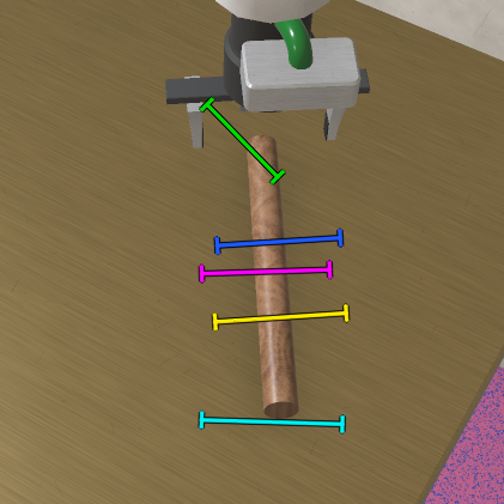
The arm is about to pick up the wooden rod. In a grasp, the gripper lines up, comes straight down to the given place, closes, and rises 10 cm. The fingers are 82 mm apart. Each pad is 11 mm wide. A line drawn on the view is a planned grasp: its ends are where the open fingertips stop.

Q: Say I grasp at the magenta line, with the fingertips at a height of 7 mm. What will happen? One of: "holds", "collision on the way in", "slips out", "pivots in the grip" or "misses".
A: holds
